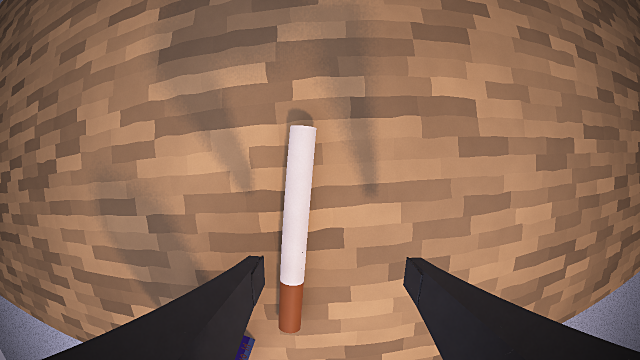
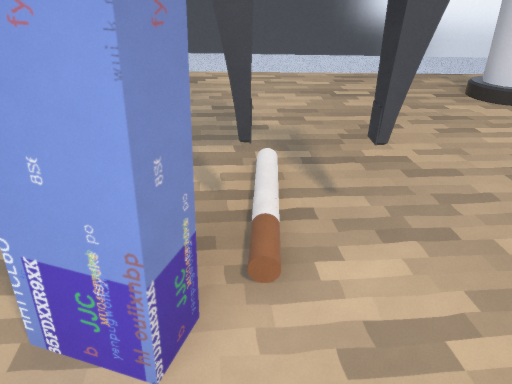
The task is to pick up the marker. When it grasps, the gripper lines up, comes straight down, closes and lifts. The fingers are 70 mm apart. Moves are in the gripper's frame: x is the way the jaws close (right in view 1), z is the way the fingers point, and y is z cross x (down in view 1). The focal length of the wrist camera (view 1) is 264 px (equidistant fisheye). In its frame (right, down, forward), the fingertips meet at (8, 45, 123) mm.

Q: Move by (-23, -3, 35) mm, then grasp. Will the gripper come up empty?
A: Yes
